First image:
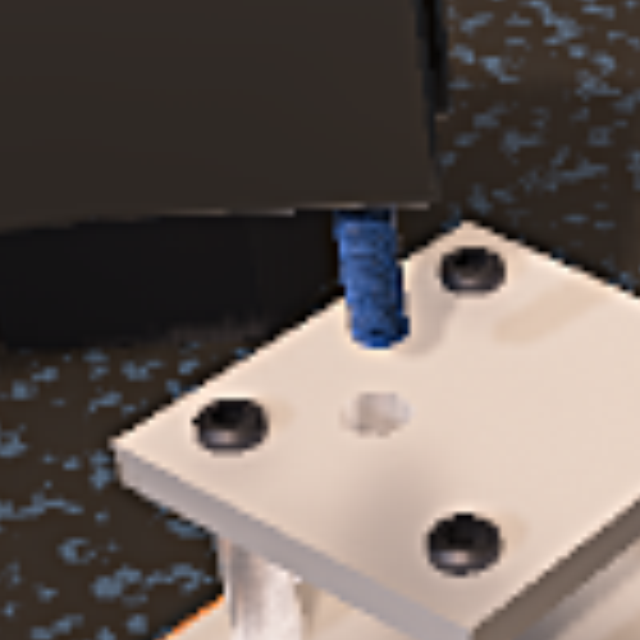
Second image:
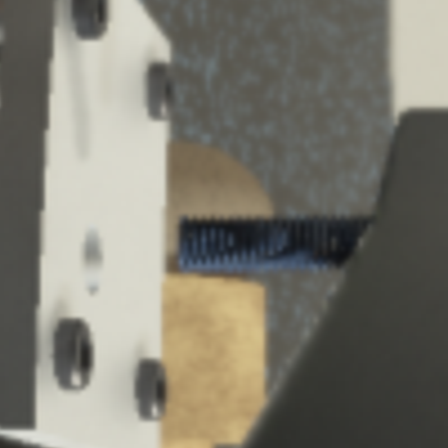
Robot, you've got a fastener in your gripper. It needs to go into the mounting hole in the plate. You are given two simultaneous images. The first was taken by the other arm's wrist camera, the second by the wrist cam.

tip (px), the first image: (380, 332)
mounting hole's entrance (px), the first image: (375, 413)
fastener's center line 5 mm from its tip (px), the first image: (372, 272)
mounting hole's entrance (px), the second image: (92, 259)
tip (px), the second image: (182, 243)
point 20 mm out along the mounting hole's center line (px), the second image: (380, 258)
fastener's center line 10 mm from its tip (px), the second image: (326, 242)
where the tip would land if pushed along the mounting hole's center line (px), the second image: (94, 243)
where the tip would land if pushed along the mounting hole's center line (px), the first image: (389, 405)

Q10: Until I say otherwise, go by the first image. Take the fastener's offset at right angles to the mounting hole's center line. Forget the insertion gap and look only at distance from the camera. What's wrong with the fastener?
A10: Too far from the camera.

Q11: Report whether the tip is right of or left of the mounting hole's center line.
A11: right

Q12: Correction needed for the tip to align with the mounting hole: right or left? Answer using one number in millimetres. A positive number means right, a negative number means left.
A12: -1.0

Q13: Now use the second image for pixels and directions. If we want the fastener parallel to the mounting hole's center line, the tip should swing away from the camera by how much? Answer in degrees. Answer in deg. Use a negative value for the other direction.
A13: 0
